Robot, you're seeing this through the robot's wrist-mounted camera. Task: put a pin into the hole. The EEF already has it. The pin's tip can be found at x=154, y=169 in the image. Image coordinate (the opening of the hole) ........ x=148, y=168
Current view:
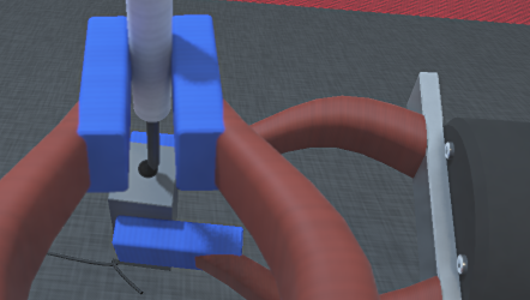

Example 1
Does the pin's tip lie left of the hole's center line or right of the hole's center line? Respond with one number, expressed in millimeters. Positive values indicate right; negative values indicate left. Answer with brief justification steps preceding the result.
Tip at x=154, y=169, hole at x=148, y=168
Gap along the axis ≈ 0.9 mm
Pushed straight in, it lands at x=154, y=171
Its miss has a component of 6.0 px right
Scale that way ≈ 3.36 px/mm
Offset = 6.0 / 3.36 = 1.8 mm
Answer: +1.8

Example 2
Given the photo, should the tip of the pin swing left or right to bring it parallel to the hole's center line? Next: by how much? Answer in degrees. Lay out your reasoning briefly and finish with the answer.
Tip at x=154, y=169
50 mm back along its center line: x=151, y=80
If it were straight, that would be at x=151, y=80
The difference has a component of 0.0 px left
At about 4.21 px/mm, that's 0.0 / 4.21 = 0.0 mm
Its tail end leans asin(0.0 / 50) = 0° that way
Answer: 0°

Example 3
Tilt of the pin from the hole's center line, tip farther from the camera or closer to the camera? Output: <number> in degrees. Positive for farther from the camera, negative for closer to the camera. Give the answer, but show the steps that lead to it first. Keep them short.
Tip at x=154, y=169
50 mm back along its center line: x=151, y=80
If it were straight, that would be at x=151, y=80
The difference has a component of 0.0 px farther from the camera
At about 3.58 px/mm, that's 0.0 / 3.58 = 0.0 mm
Its tail end leans asin(0.0 / 50) = 0° that way
Answer: 0

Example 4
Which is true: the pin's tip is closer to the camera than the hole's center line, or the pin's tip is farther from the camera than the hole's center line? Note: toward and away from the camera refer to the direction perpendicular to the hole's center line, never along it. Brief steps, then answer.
Tip at x=154, y=169, hole at x=148, y=168
Gap along the axis ≈ 0.9 mm
Pushed straight in, it lands at x=154, y=171
Its miss has a component of 2.7 px closer to the camera
Scale that way ≈ 3.1 px/mm
Offset = 2.7 / 3.1 = 0.9 mm
Answer: closer

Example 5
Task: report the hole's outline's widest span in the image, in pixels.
20 px

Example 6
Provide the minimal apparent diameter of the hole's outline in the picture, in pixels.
19 px

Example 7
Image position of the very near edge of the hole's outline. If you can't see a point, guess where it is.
x=148, y=178

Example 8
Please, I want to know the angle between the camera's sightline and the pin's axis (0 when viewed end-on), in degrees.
25°

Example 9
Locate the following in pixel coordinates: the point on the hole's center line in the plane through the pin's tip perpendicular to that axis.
x=148, y=167

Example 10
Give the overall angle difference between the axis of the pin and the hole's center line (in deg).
0°
